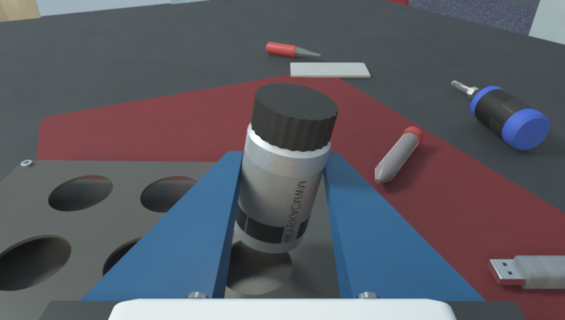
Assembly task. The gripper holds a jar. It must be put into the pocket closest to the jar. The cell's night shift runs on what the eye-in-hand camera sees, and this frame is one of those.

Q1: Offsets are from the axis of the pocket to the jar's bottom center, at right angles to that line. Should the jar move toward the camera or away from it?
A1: toward

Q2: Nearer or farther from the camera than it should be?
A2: farther

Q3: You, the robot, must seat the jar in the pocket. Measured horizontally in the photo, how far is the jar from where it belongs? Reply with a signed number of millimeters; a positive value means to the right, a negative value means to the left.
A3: +6.5 mm

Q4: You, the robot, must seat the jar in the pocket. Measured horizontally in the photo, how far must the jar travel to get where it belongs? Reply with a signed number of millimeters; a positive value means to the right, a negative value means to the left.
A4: -6.5 mm

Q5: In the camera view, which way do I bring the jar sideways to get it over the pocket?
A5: To the left

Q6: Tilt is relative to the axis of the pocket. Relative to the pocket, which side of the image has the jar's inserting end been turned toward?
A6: Left
